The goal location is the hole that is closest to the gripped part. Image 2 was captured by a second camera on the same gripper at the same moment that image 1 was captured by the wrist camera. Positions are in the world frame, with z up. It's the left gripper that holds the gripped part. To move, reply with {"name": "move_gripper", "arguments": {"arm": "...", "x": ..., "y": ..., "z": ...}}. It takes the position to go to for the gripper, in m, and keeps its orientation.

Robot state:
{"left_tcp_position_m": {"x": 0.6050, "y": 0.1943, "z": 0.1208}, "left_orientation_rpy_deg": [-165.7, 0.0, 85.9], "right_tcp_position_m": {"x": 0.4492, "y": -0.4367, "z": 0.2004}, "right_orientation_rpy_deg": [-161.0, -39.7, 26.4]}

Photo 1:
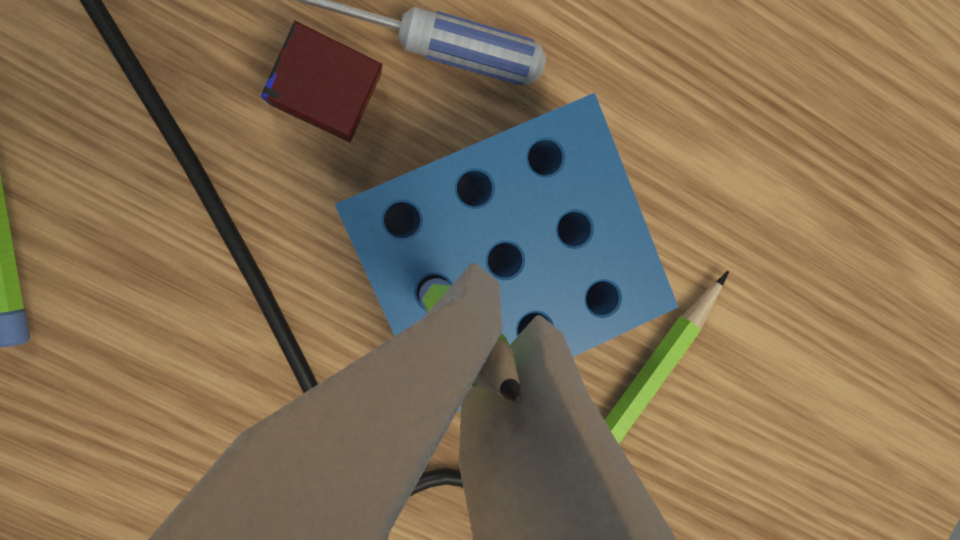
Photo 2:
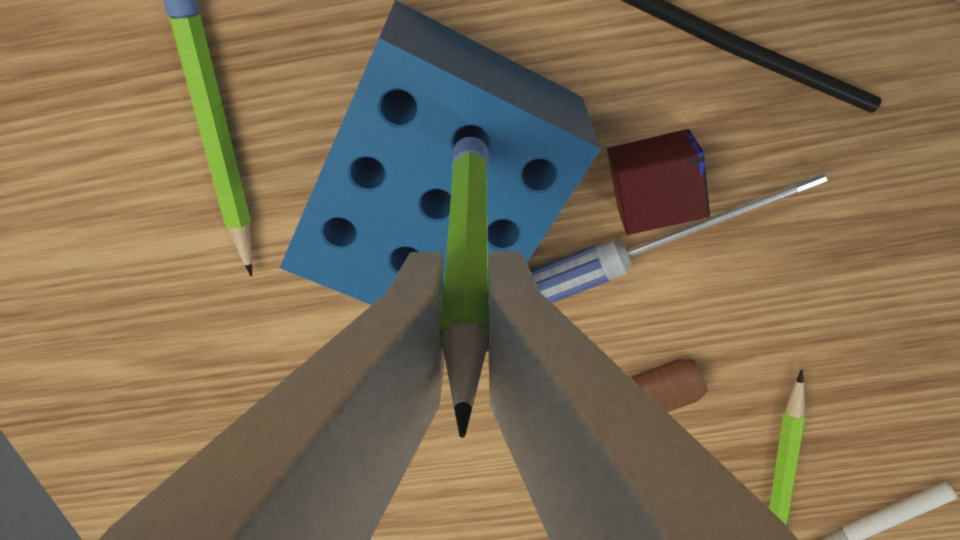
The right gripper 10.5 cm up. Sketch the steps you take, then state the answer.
Now at {"x": 0.4492, "y": -0.4367, "z": 0.2004}
Move by {"x": 0.0000, "y": 0.0000, "z": 0.1050}
x: 0.4492 + 0.0000 = 0.4492
y: -0.4367 + 0.0000 = -0.4367
z: 0.2004 + 0.1050 = 0.3054
=> {"name": "move_gripper", "arguments": {"arm": "right", "x": 0.4492, "y": -0.4367, "z": 0.3054}}
